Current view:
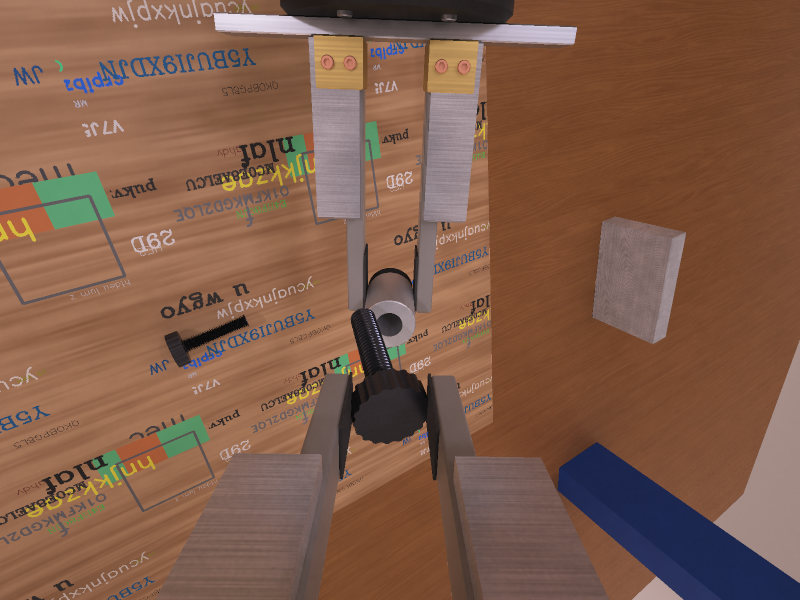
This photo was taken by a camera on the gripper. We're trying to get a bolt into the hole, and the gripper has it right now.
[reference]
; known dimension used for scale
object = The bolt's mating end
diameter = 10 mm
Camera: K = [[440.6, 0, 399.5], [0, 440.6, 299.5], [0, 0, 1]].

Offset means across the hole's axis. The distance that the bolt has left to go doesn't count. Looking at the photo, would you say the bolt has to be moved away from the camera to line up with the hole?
Yes
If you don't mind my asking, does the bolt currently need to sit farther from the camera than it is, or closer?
farther
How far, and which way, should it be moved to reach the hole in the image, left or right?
11.1 mm right
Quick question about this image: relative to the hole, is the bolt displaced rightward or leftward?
It's displaced leftward.
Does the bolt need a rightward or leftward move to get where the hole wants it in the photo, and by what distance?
Rightward, 11.1 mm
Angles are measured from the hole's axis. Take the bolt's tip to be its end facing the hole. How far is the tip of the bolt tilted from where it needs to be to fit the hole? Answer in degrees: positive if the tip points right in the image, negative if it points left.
-14°
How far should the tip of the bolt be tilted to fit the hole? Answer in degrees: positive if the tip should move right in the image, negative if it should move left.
+14°
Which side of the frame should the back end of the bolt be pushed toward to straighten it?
Left
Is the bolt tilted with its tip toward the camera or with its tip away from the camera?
It's tilted 7° with its tip toward the camera.
